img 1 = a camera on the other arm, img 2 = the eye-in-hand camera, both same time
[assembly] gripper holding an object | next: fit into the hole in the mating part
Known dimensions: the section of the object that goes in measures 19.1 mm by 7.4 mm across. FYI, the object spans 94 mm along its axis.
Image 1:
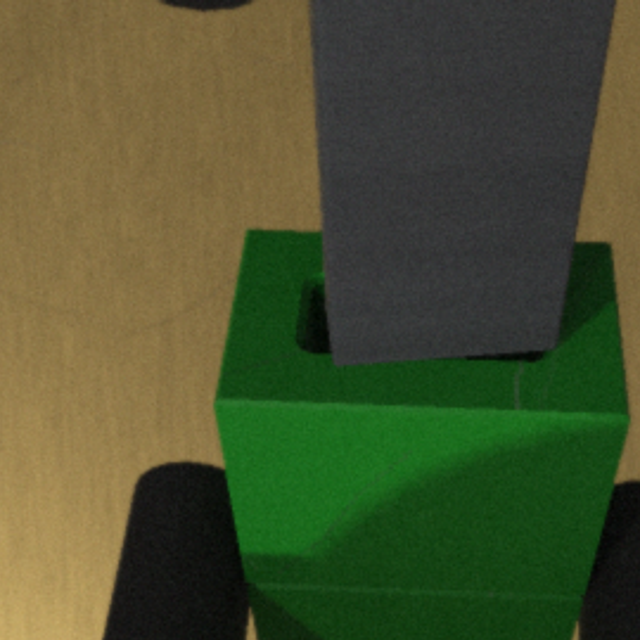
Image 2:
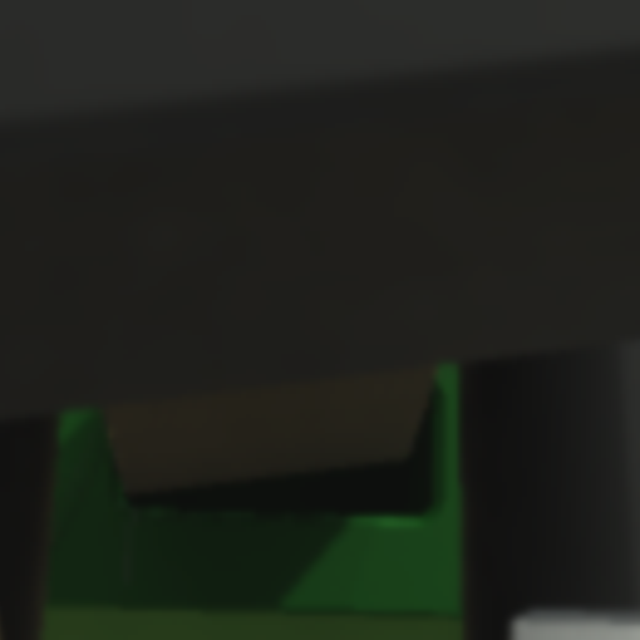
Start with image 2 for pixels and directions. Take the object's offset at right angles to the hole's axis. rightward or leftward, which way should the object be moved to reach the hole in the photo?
rightward

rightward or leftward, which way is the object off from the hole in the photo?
leftward

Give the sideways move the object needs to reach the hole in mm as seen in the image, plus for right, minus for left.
+1.3 mm

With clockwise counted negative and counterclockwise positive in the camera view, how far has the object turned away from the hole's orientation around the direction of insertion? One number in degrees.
+9°

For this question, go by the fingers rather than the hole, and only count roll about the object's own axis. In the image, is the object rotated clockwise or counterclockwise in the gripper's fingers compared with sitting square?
counterclockwise

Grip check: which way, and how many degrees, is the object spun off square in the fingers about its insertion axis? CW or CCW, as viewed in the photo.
CCW 9°

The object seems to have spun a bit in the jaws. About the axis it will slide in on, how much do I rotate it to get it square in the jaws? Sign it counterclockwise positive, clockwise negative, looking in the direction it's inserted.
-9°

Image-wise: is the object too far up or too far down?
Too far up

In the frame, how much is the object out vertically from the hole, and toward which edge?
1.5 mm, toward the top edge
